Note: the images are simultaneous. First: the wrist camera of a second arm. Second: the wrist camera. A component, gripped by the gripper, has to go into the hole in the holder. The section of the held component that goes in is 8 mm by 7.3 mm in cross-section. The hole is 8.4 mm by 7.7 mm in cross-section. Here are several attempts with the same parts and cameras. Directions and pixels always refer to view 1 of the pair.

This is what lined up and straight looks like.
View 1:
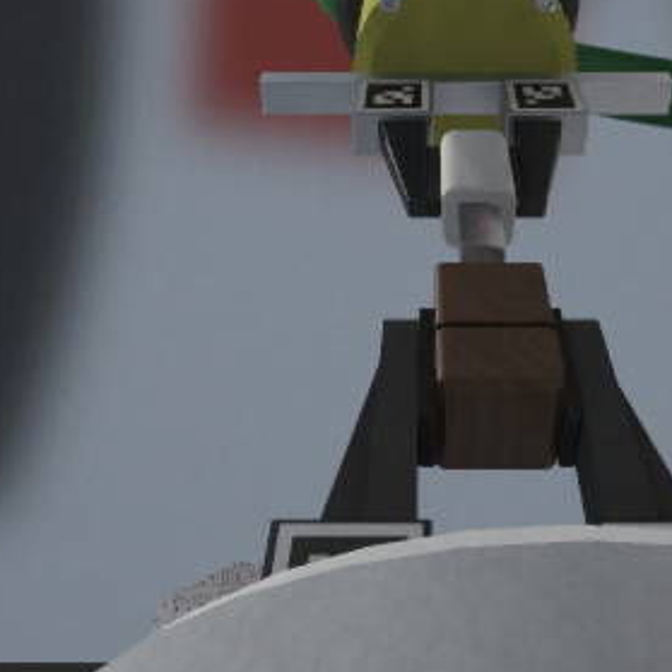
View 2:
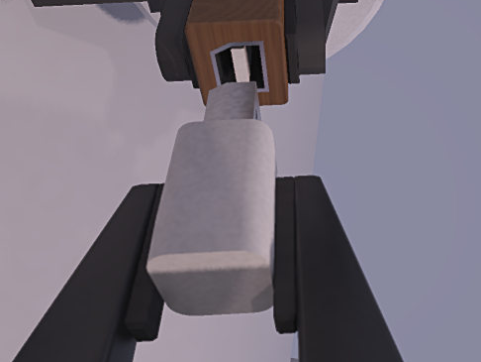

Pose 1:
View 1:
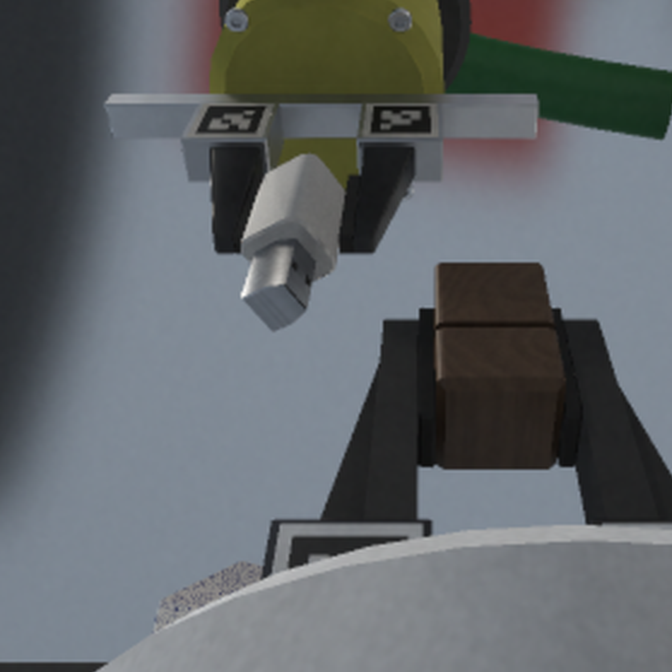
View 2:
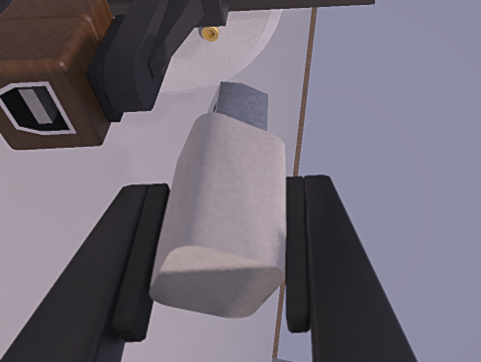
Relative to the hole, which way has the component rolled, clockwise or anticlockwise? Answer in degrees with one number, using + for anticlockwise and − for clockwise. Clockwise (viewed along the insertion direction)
-31
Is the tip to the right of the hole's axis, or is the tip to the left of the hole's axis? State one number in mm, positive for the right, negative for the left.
-31.4

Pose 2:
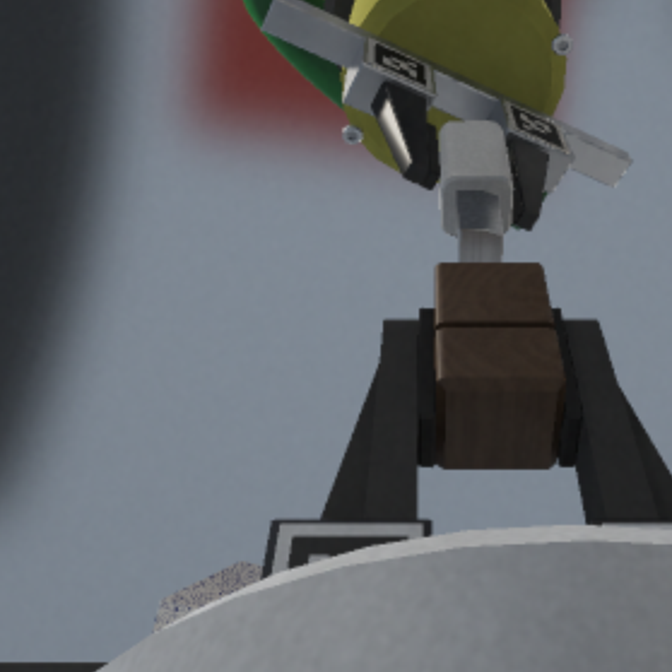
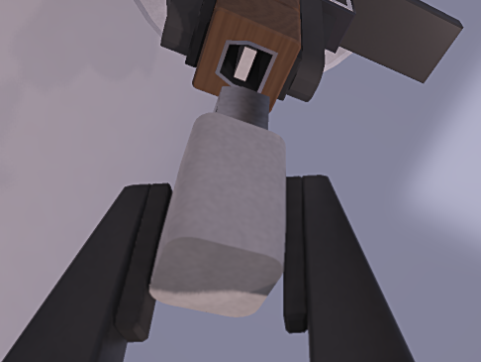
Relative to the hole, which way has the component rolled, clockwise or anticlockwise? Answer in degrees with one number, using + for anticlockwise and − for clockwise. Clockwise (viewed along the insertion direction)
0
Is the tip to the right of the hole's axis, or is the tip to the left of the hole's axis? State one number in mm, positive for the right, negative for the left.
-0.1

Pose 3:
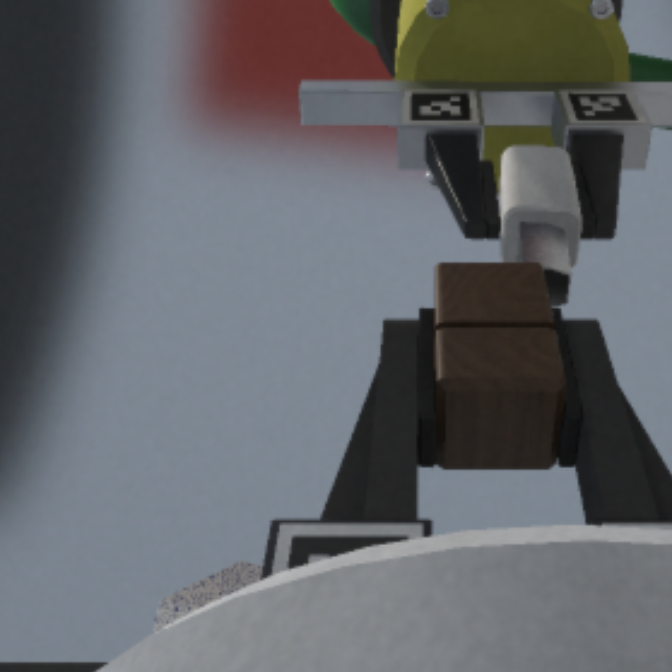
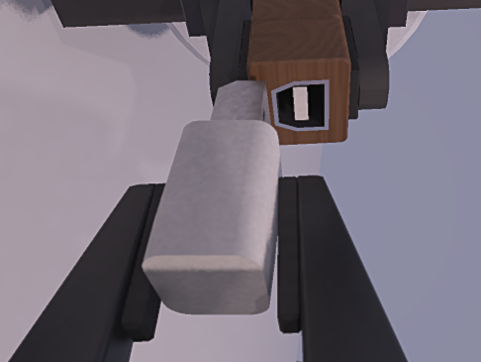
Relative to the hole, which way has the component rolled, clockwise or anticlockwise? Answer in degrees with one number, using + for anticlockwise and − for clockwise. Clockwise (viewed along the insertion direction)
0
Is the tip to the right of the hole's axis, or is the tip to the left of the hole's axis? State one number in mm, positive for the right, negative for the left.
9.0

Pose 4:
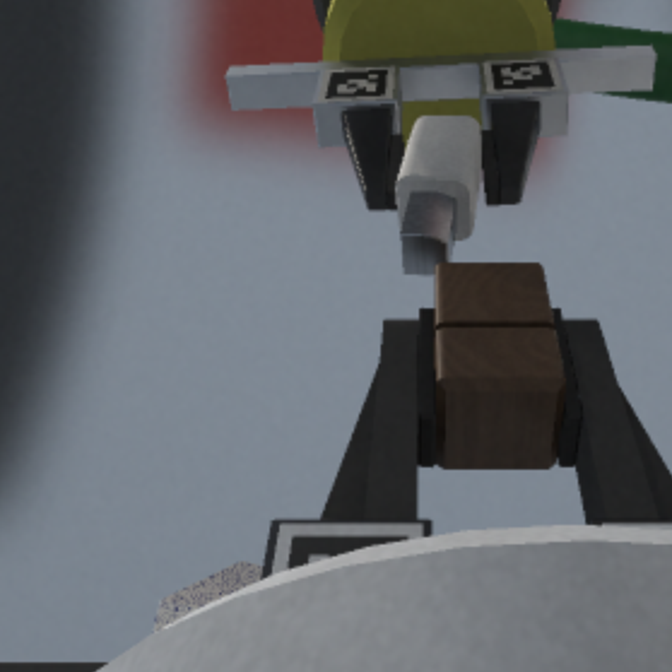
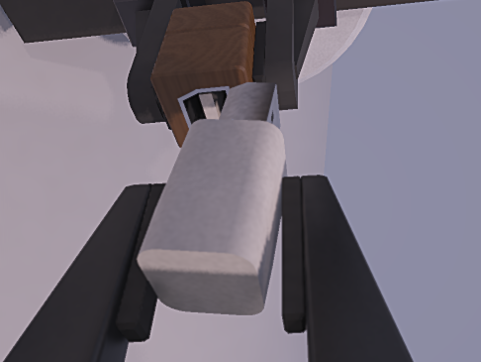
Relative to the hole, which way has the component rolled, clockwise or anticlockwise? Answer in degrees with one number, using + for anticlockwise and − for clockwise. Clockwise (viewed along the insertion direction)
-3
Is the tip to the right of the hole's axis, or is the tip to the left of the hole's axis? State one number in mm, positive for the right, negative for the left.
-9.0
